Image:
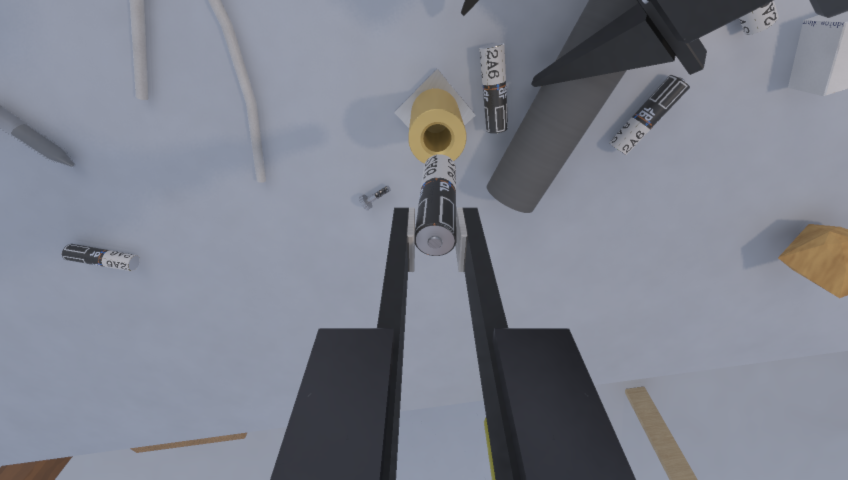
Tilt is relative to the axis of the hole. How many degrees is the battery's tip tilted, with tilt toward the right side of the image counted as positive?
4°
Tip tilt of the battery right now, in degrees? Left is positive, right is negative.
-4°
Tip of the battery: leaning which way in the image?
Right
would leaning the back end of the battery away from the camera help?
no
